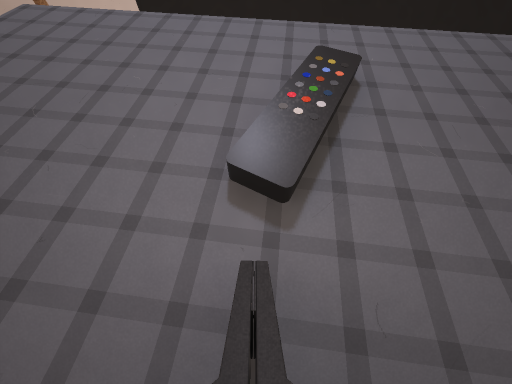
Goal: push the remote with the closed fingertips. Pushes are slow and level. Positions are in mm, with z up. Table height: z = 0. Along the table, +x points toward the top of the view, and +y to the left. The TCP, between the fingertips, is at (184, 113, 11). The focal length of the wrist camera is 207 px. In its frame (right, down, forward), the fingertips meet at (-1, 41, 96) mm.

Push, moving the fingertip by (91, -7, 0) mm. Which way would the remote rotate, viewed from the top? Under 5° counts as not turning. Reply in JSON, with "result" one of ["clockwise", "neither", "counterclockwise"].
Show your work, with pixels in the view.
The push goes from (253, 280) to (264, 140).
In the view, it goes mostly up.
The center of mass is at (305, 106).
The push's line passes left of the center of mass.
Pushing up, left of the center of mass, turns it clockwise.
Answer: {"result": "clockwise"}

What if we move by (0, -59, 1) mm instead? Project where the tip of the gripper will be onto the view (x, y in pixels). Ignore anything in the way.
(382, 280)

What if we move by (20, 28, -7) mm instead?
(203, 242)

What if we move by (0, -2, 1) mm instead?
(257, 280)

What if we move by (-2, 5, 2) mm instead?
(243, 284)
